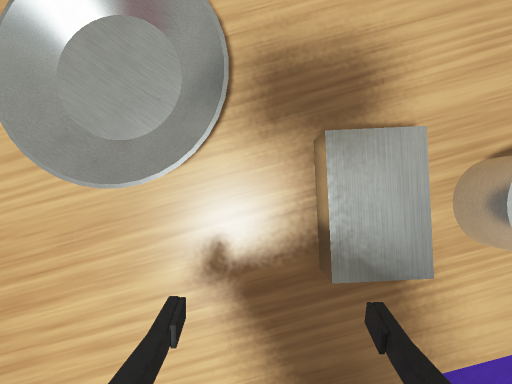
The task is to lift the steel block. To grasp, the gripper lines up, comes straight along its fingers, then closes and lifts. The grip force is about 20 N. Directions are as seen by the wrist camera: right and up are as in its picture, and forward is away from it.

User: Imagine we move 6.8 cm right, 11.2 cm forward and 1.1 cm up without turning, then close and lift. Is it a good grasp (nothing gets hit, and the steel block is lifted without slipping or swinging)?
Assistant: No.

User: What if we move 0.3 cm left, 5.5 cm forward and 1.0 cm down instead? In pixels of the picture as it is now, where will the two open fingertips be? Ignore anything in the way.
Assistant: [198, 294] and [330, 297]

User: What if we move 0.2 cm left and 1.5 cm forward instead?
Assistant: [187, 296] and [350, 301]
